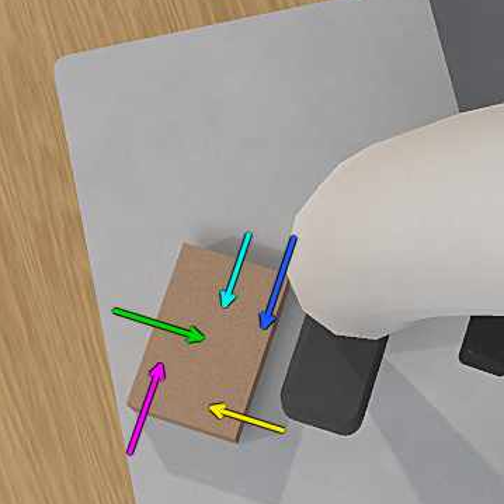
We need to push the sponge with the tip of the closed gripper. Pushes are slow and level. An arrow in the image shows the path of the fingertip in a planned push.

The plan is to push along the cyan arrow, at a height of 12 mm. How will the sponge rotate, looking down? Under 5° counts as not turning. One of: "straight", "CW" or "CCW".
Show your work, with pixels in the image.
The push goes from (248, 234) to (224, 304).
In the image, it goes mostly down.
The center of mass is at (210, 343).
The push's line passes through the center of mass.
Pushing down, through the center of mass, slides it with almost no turn.
Answer: straight
